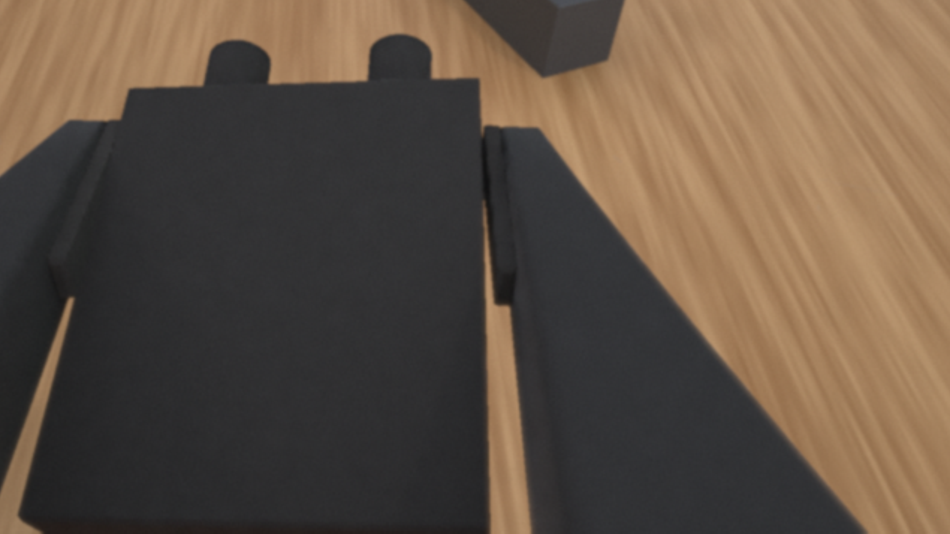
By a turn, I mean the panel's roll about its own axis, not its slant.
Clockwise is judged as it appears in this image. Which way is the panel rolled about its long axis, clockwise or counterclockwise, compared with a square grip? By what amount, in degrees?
Counterclockwise, 6°
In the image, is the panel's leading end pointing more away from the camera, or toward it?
Away
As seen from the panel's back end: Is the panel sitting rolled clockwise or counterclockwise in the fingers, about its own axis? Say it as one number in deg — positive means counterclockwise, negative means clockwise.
6
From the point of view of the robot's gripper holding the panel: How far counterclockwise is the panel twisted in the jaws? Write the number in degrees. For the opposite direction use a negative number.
6
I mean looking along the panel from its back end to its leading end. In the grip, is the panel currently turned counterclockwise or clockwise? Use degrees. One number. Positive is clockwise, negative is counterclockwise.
-6
